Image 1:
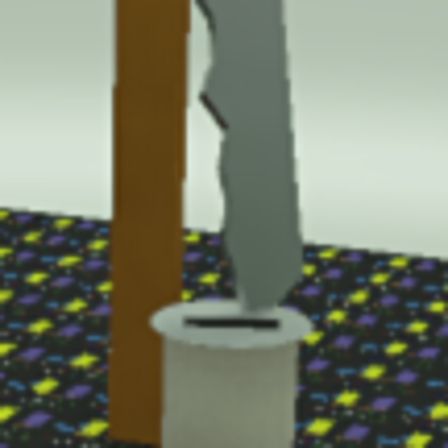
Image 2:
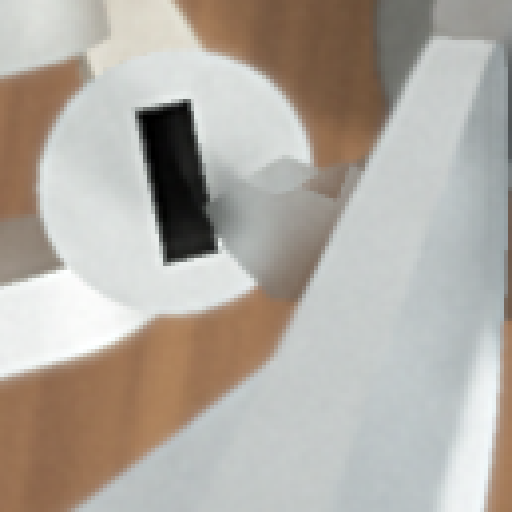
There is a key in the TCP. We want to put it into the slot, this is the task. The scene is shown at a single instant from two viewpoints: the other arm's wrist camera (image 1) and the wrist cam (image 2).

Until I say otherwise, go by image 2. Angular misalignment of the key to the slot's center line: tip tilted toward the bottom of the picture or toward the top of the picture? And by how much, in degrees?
down, 10°
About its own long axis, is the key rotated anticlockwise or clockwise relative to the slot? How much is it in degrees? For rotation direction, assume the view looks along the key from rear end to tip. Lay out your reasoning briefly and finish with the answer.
Across its tip, its midline runs from (225, 194) to (245, 235)
Matched to the slot, that would run from (230, 192) to (240, 237)
So it's rolled about 13° anticlockwise
Final answer: anticlockwise, 13°
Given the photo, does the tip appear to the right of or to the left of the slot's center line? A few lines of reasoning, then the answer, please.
Tip at (235, 215), slot at (177, 181)
Gap along the axis ≈ 0.6 mm
Pushed straight in, it lands at (234, 212)
Its miss has a component of 56.4 px to the right
Scale that way ≈ 18.83 px/mm
Offset = 56.4 / 18.83 = 3.0 mm
Final answer: right
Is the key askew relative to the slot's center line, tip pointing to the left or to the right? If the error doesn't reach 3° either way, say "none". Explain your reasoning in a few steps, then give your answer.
Tip at (235, 215)
10 mm back along its center line: (317, 217)
If it were straight, that would be at (257, 257)
The difference has a component of 61.9 px to the right
At about 19.91 px/mm, that's 61.9 / 19.91 = 3.1 mm
Its rear end leans asin(3.1 / 10) = 18° that way, so its tip points to the left
Final answer: left
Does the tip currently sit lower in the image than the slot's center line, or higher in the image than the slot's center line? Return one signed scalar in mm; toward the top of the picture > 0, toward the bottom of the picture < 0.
-1.9
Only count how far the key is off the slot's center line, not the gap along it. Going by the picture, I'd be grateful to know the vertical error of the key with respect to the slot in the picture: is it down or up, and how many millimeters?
Down, 1.9 mm
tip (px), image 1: (258, 309)
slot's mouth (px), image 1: (232, 323)
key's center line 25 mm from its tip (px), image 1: (236, 35)
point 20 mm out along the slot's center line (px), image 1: (240, 101)
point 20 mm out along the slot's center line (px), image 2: (215, 267)
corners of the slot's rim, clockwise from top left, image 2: (133, 109), (190, 97), (220, 253), (163, 265)
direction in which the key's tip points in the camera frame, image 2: [-0.58, 0.09, 0.81]
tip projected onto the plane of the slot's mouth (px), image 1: (258, 315)
